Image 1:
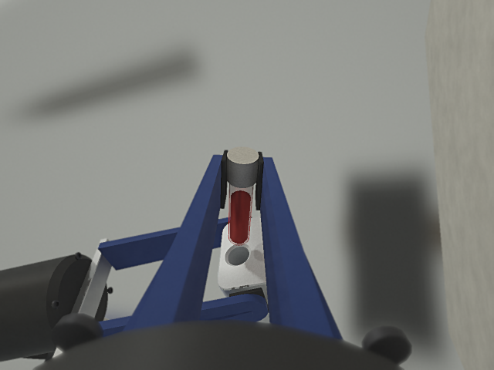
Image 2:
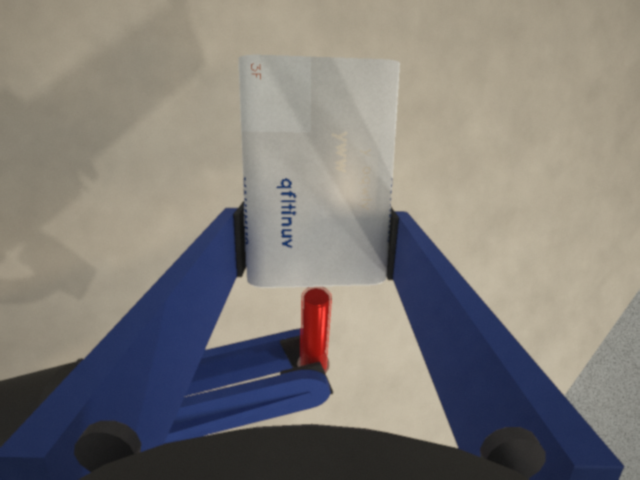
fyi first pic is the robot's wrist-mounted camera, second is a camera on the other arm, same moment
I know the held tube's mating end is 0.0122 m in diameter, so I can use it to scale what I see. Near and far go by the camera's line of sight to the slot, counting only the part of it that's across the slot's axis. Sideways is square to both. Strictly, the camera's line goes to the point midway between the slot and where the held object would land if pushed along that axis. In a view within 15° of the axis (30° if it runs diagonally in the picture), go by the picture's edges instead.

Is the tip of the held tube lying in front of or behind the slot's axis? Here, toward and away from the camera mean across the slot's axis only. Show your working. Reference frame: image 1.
Image 1: leading end at (238, 238), slot at (237, 254)
Image 2: leading end at (316, 294), slot at (308, 275)
Let g be the gap along the axis, d the offset away from image 1's camera, and s the offset to the right in image 1
s ≈ 4.9 mm
In image 1 it looks 7.6 mm out along the axis: 0.67 g + 0.74 d - 0.02 s = 7.6
In image 2 it looks 3.3 mm across the axis (right is positive): 0.94 d + 0.33 s = 3.3
Solving: g = 9.5 mm, d = 1.8 mm
So: Behind
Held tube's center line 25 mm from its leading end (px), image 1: (240, 206)
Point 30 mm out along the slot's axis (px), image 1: (219, 220)
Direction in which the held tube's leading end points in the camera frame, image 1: [-0.05, 0.78, 0.62]
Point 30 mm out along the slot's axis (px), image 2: (308, 347)
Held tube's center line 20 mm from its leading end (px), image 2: (315, 329)
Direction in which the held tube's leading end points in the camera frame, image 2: [0.04, -0.81, -0.59]
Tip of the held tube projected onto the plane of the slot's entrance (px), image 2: (317, 271)
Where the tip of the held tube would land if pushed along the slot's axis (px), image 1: (243, 248)
